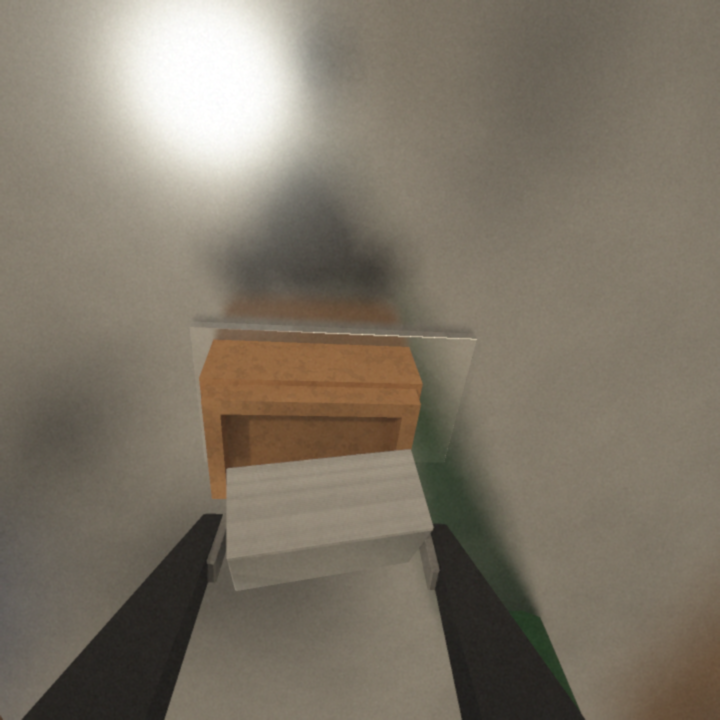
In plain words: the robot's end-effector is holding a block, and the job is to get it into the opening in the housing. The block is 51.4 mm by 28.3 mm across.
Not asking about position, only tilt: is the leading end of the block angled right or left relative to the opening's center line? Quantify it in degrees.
left, 7°

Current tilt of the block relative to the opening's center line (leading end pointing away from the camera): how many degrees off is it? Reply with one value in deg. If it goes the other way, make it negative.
-18

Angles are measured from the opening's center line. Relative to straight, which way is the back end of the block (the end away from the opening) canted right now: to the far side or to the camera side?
Far side

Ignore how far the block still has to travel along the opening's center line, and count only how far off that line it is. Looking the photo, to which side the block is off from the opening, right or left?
Right

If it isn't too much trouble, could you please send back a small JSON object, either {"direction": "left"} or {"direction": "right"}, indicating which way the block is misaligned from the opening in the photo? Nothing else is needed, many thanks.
{"direction": "right"}

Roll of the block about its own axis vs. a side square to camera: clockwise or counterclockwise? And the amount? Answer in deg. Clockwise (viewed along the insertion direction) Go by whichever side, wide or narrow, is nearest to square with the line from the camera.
clockwise, 8°

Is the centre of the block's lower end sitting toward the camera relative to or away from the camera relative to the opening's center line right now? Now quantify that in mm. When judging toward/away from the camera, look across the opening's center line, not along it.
away, 1.1 mm

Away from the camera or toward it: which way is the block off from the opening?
away
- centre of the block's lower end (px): [319, 479]
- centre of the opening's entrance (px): [311, 454]
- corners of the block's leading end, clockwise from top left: [228, 468], [408, 449], [390, 489], [235, 508]
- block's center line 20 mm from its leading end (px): [328, 547]
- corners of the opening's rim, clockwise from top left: [220, 414], [402, 417], [388, 487], [226, 488]
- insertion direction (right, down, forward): [-0.09, -0.53, 0.84]
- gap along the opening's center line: 9.9 mm
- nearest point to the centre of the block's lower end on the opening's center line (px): [311, 477]
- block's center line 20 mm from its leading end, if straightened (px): [320, 537]
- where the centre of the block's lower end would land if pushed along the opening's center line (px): [318, 456]
